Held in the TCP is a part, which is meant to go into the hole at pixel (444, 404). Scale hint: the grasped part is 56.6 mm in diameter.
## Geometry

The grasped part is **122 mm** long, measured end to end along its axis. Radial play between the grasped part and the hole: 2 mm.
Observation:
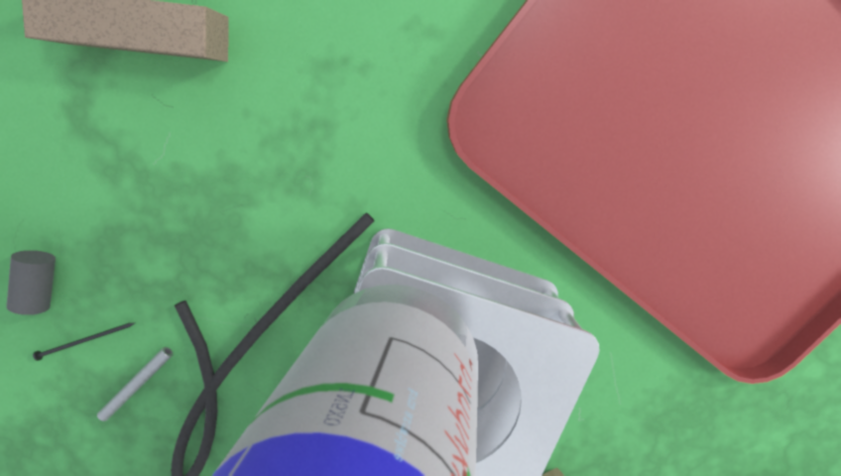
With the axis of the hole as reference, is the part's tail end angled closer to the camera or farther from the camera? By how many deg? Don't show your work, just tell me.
closer, 1°
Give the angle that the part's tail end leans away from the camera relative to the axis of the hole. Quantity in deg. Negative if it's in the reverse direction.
-1
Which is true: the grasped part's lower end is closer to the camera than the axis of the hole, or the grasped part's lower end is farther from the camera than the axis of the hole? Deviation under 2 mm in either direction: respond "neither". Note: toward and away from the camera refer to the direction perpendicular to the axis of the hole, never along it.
closer
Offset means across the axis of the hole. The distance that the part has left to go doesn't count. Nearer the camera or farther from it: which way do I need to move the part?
Farther from it.
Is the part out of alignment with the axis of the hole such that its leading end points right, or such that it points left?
right
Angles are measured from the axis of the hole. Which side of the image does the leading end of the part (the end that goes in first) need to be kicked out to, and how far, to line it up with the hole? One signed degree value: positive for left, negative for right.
8°
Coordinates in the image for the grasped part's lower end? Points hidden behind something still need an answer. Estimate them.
(397, 358)
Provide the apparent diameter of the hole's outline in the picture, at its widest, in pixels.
155 px
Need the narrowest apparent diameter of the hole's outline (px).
136 px
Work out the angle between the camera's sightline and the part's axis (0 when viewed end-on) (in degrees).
29°
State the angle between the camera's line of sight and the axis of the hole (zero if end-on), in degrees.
33°
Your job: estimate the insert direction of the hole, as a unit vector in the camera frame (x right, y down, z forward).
[-0.02, -0.26, 0.97]
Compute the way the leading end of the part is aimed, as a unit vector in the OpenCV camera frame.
[0.12, -0.25, 0.96]
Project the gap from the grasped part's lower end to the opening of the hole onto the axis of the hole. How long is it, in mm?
14 mm
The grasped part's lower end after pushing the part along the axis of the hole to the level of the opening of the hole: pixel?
(397, 341)
